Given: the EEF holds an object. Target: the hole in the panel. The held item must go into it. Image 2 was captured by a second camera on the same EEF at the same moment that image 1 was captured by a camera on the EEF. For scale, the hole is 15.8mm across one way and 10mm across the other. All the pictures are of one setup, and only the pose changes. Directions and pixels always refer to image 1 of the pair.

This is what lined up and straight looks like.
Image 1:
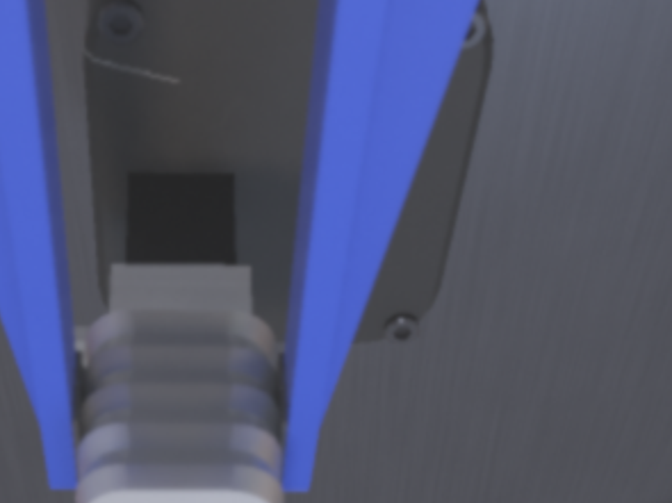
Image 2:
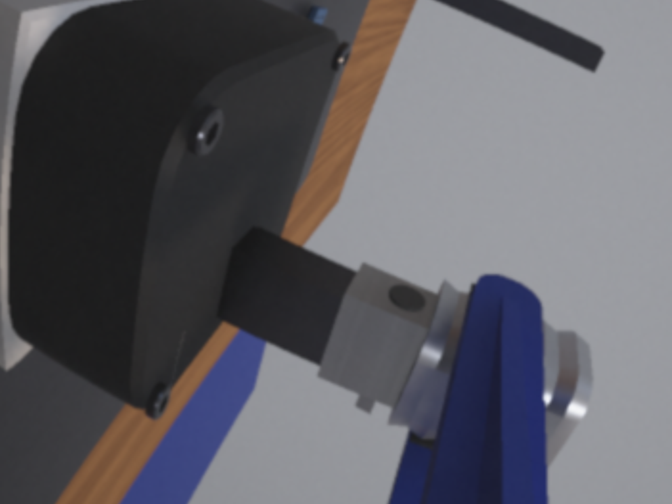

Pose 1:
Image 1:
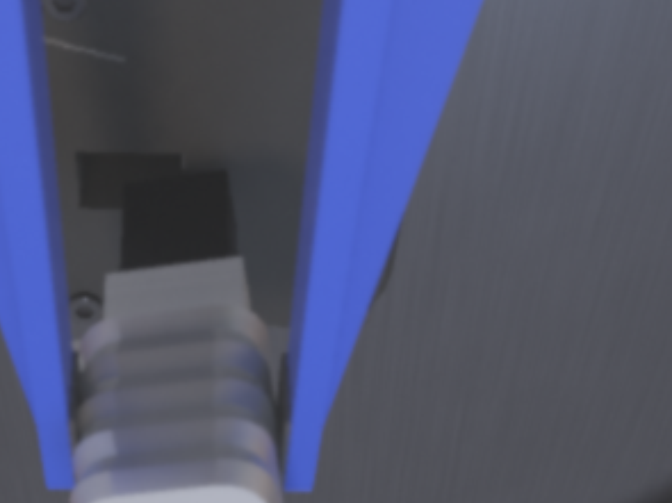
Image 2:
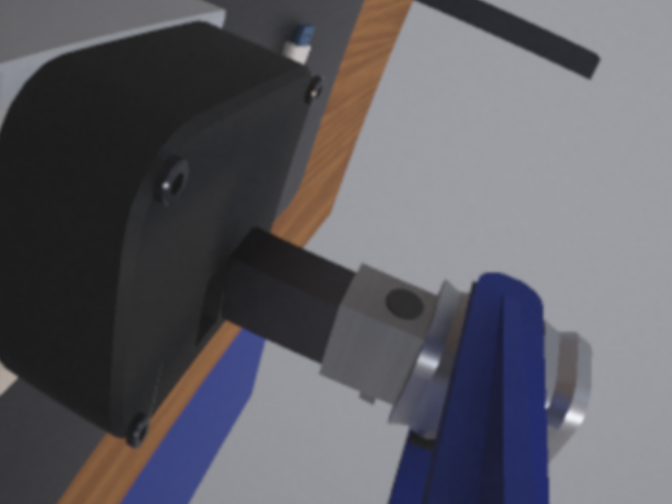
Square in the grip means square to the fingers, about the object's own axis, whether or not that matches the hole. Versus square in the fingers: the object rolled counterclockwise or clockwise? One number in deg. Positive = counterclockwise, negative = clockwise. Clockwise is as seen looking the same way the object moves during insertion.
10

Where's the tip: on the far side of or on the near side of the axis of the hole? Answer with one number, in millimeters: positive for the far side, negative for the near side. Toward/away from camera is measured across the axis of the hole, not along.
1.1

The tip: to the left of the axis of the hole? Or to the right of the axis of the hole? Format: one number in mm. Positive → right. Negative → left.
7.7

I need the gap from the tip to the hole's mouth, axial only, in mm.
2.7 mm
